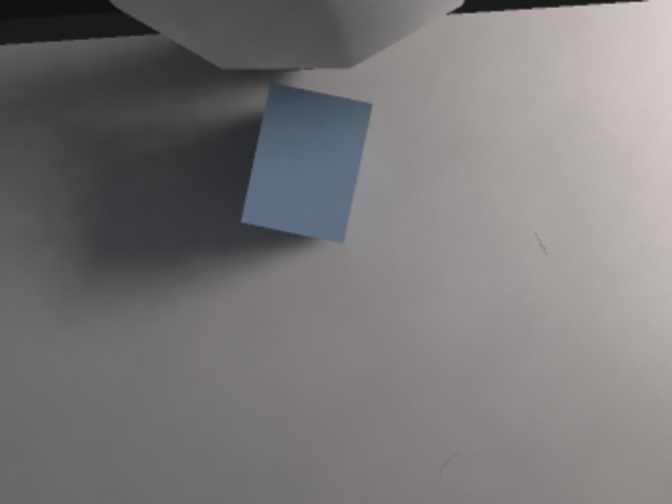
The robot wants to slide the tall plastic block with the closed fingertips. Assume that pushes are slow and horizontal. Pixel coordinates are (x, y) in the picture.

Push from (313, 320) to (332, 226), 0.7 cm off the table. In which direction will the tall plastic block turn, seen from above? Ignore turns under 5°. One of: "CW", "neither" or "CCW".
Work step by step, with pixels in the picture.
In the picture, it goes mostly up.
The center of mass is at (307, 167).
The push's line passes right of the center of mass.
Pushing up, right of the center of mass, turns it counterclockwise.
Answer: CCW
